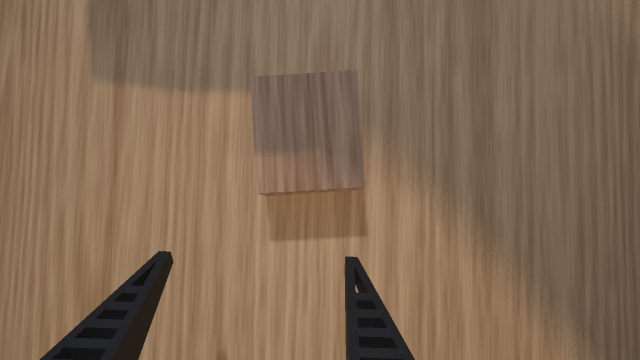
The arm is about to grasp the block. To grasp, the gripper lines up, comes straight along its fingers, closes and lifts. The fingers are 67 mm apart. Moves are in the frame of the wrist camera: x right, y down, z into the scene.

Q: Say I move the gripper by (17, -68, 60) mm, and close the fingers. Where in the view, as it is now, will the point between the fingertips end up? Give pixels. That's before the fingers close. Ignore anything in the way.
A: (306, 109)

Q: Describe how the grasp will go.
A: It's held firmly, and lifts cleanly.
